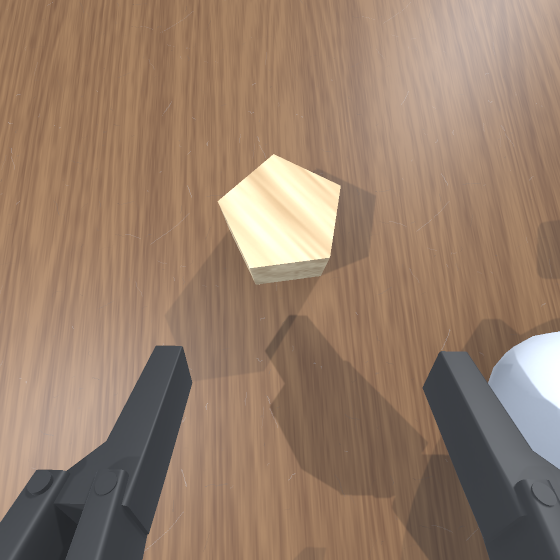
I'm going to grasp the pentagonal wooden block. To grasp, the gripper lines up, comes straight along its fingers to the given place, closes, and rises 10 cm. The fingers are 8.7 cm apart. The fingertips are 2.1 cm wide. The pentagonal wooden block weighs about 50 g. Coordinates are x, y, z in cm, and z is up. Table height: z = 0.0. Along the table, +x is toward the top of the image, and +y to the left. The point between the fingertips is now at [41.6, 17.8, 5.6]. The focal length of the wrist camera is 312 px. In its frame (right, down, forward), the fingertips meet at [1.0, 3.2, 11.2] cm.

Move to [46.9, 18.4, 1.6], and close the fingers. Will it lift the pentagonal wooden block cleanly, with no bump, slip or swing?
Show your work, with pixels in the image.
Open fingertips: [205, 258] and [371, 261]
Their height above the table: 1.6 cm
Way in: clear.
The fingers overlap it by 2.0 cm from their tips.
Width at the pads: 4.6 cm
Once gripped, the pads press on it about 20° from head-on.
Weight: about 50 g
Center of mass: [282, 226]
The pads can hold that.
Answer: Yes.

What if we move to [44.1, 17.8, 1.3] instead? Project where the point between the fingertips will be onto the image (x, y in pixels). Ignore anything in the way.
[299, 312]

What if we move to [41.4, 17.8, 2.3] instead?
[302, 367]

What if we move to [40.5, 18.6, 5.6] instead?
[284, 400]

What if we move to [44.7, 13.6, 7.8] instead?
[444, 266]

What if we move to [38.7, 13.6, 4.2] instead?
[415, 443]

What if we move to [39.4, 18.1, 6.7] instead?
[301, 443]
